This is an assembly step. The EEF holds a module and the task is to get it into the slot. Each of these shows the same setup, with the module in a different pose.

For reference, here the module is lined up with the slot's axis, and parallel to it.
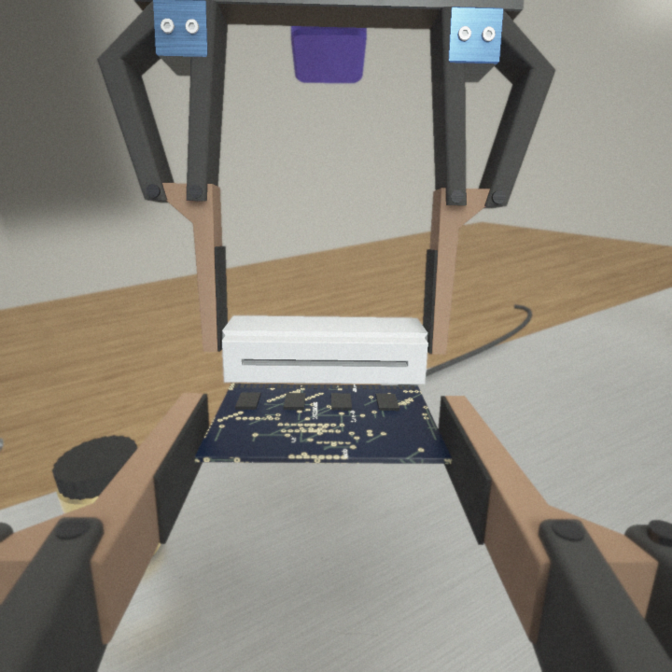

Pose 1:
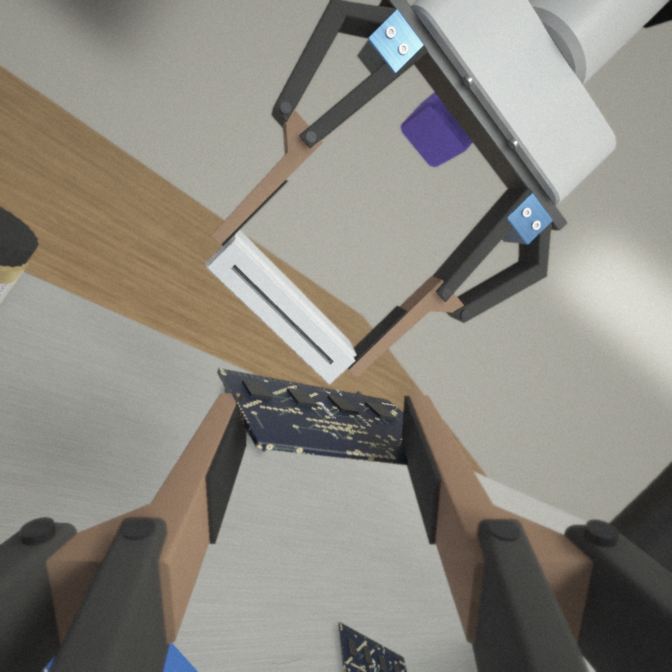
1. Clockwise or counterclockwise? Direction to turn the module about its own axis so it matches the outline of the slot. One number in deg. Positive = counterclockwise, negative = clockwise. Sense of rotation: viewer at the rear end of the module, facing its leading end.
-27

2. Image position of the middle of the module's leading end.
(309, 387)

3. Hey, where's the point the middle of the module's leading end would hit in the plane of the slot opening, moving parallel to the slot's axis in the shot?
(299, 331)

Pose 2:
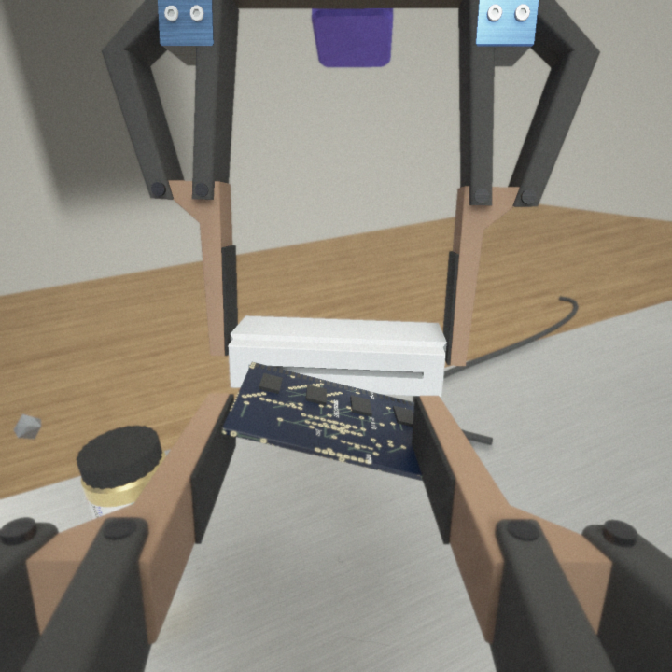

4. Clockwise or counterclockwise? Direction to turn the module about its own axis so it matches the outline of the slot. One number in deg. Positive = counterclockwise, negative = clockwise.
14

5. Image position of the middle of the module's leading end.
(342, 386)

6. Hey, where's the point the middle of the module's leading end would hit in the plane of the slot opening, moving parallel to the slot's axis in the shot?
(344, 371)

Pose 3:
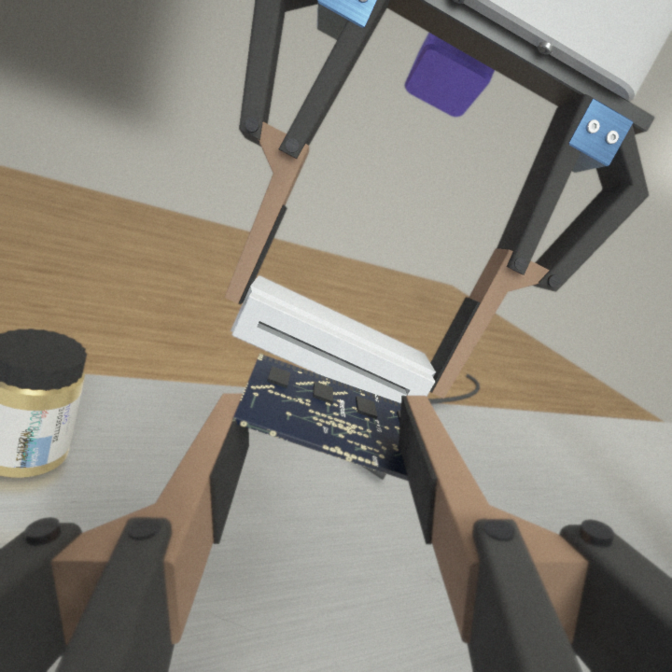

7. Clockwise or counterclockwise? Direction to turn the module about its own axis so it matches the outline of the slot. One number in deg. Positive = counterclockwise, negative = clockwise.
-5

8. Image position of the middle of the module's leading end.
(347, 386)

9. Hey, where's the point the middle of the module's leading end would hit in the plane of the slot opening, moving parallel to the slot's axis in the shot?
(345, 364)

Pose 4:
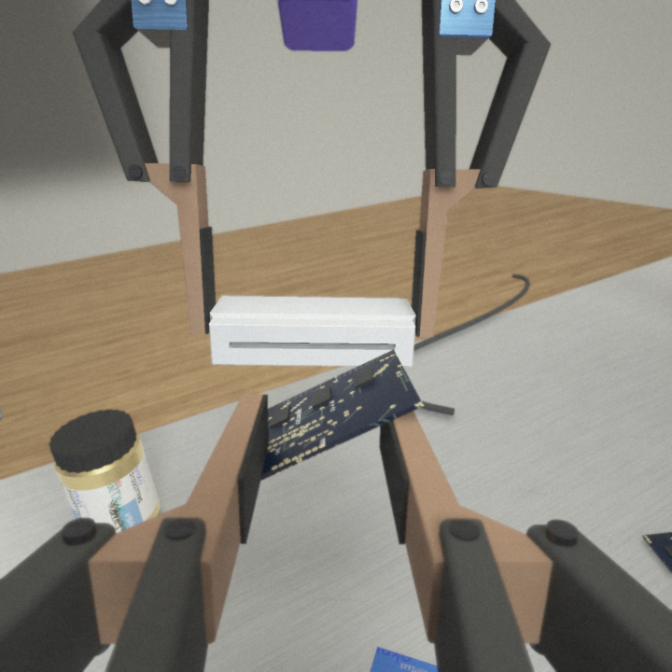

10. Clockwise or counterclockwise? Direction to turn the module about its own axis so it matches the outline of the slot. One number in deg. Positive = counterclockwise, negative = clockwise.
-27

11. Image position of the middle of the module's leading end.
(310, 390)

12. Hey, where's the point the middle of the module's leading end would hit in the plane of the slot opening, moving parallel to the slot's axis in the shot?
(312, 359)

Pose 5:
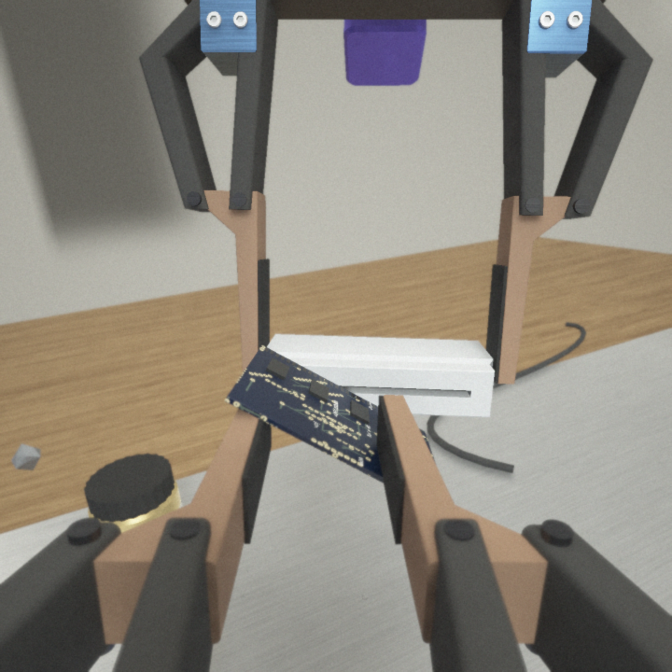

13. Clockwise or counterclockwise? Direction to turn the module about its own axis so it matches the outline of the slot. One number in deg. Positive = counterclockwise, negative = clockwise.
28

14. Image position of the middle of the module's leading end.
(343, 390)

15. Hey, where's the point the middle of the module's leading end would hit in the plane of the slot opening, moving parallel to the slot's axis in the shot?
(344, 388)

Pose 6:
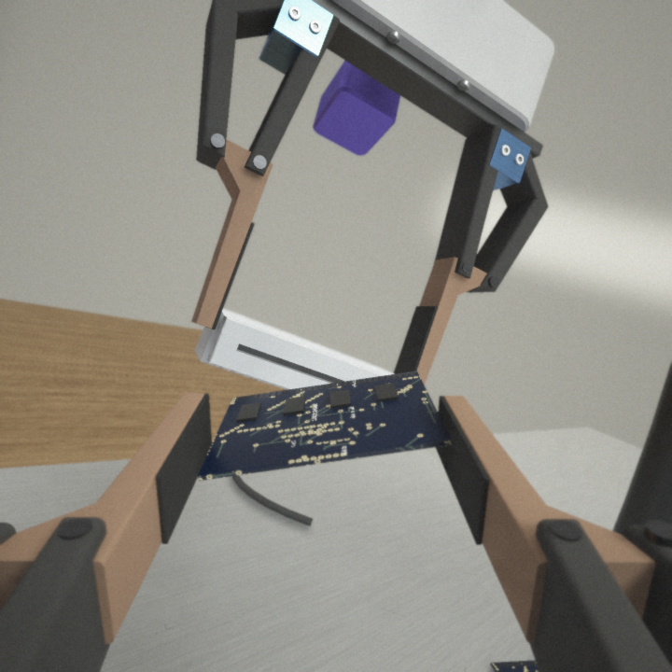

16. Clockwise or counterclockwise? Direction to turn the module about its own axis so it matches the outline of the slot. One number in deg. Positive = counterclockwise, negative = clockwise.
-33

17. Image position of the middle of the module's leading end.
(324, 386)

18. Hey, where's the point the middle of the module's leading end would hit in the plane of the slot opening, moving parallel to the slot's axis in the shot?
(310, 376)

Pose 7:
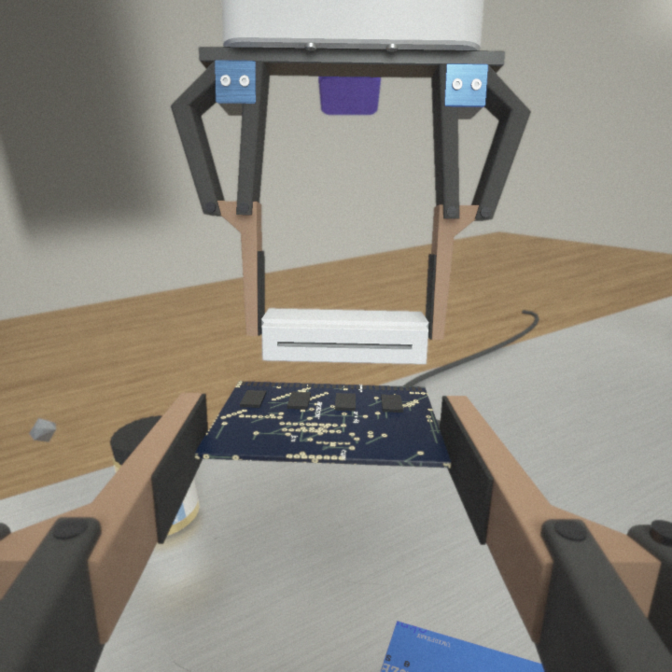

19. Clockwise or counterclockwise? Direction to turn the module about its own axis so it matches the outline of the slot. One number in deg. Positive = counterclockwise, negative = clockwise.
0

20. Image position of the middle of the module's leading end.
(331, 385)

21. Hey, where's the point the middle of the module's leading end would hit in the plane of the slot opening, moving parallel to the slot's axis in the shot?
(335, 333)
